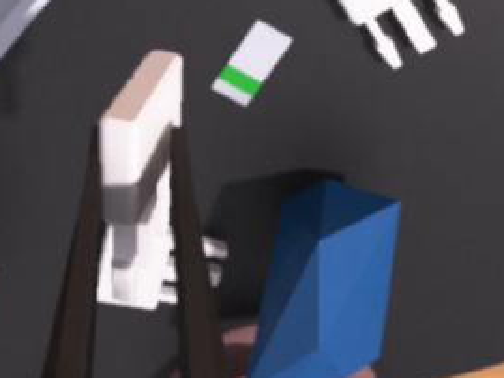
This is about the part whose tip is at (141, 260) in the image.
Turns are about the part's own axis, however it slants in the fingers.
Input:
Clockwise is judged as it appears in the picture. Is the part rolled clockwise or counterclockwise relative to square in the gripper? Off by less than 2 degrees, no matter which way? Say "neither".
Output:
clockwise
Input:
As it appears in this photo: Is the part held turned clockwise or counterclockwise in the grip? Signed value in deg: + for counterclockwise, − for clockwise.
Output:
-18
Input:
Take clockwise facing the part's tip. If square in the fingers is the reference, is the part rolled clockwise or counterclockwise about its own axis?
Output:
counterclockwise
